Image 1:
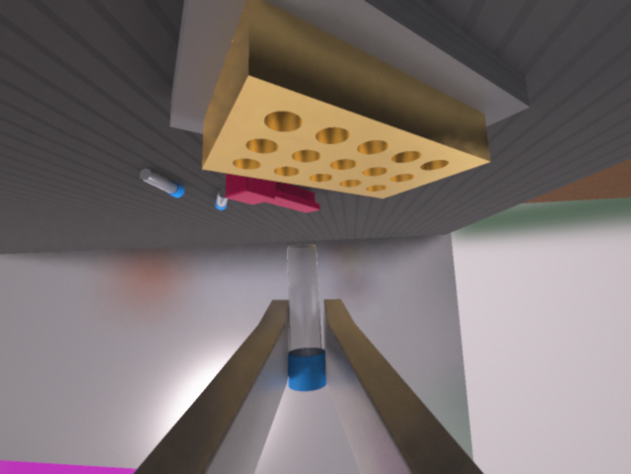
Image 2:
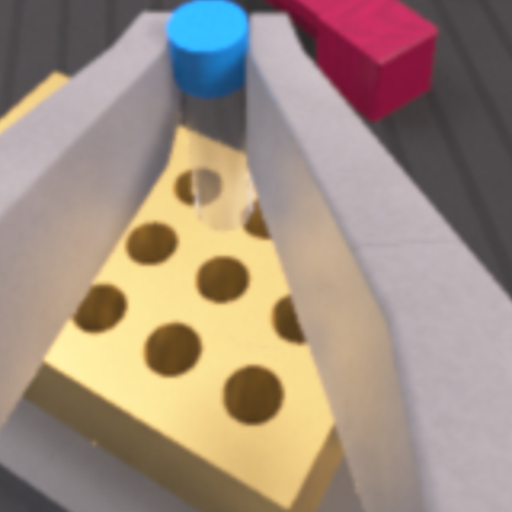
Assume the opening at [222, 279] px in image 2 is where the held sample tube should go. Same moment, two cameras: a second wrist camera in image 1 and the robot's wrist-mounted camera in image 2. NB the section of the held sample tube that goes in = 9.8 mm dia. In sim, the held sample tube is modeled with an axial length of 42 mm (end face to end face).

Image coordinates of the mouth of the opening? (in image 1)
x=306, y=156
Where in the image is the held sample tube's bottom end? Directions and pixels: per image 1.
x=301, y=246
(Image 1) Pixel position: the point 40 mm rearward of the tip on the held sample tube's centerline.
x=307, y=375
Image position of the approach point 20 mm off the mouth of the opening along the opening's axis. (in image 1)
x=307, y=205
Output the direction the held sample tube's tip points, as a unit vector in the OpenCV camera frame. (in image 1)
[-0.05, -0.98, 0.17]
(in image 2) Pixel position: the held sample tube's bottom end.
x=225, y=210
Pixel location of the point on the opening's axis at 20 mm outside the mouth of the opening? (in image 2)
x=218, y=215
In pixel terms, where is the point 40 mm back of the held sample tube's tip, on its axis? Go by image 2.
x=208, y=36
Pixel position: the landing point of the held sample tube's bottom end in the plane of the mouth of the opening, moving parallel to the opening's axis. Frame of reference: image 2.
x=231, y=333
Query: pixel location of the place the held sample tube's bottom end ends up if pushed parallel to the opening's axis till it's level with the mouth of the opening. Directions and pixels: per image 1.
x=299, y=141
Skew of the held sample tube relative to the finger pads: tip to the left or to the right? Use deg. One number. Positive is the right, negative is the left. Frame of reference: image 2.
+3
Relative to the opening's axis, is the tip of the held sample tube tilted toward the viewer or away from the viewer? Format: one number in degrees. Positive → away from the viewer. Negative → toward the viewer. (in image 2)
+1
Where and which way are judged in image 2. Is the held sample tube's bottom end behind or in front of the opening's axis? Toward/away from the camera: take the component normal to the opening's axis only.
In front
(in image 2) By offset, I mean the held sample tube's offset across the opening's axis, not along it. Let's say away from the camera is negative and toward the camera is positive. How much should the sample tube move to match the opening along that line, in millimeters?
-12.7 mm
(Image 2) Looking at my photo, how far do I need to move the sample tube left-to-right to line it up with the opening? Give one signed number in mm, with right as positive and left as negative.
-1.2 mm
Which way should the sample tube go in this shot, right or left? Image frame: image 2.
It should go left.
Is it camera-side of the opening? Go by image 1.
Yes.
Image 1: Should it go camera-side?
No.
